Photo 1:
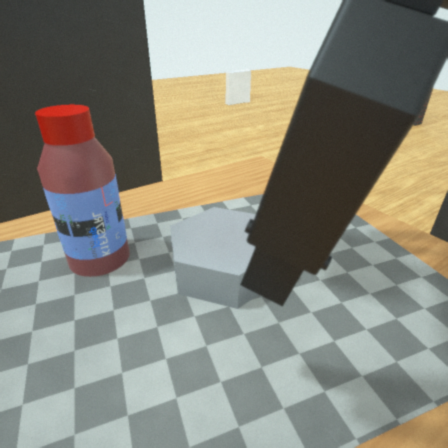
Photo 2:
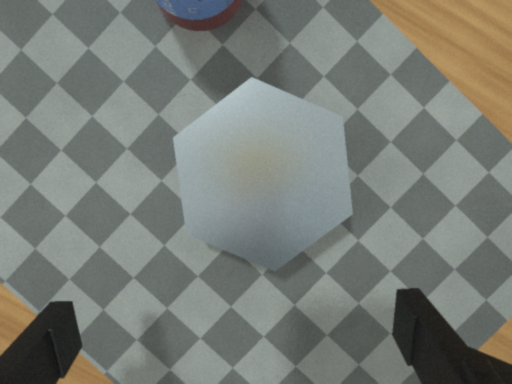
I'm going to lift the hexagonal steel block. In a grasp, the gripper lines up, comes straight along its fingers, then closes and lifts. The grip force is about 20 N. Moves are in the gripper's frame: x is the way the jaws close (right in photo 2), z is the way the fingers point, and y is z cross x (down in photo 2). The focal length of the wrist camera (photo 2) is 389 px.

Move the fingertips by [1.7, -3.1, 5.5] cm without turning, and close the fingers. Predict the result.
It's held firmly, and lifts cleanly.

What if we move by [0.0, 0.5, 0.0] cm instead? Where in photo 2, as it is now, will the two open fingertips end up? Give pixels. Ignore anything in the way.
[81, 336] and [392, 325]

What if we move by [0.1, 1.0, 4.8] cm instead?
[126, 274] and [358, 265]

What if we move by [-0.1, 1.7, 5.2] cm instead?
[128, 283] and [351, 275]

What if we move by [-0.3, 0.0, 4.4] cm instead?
[111, 260] and [352, 251]

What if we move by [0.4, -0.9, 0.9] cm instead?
[95, 284] and [398, 273]
